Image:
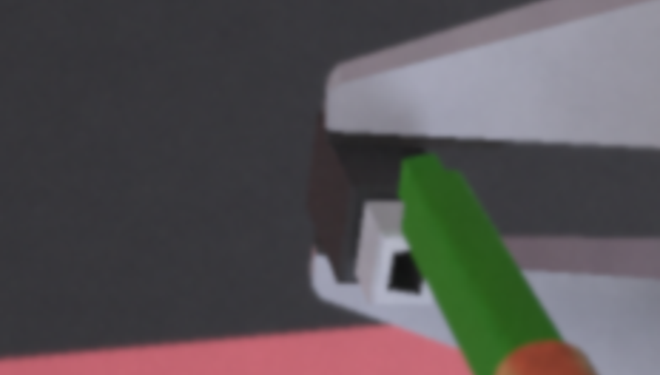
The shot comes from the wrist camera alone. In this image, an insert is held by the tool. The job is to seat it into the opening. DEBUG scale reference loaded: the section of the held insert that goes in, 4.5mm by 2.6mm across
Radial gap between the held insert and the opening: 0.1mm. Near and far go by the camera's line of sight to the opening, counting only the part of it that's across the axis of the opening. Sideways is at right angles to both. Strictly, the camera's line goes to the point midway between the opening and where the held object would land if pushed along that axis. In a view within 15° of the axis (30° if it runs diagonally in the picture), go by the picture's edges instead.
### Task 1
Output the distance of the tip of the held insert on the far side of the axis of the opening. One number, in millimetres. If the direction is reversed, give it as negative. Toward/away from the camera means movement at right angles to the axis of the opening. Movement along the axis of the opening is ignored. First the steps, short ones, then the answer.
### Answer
Tip at [415, 176], opening at [407, 271]
Gap along the axis ≈ 0.1 mm
Pushed straight in, it lands at [415, 175]
Its miss has a component of 82.4 px closer to the camera
Scale that way ≈ 9.52 px/mm
Offset = 82.4 / 9.52 = 8.7 mm
Answer: -8.7
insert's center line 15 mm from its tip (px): [463, 262]
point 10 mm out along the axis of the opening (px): [436, 330]
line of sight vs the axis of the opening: 34°
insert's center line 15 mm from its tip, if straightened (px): [463, 262]
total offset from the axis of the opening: 9.7 mm
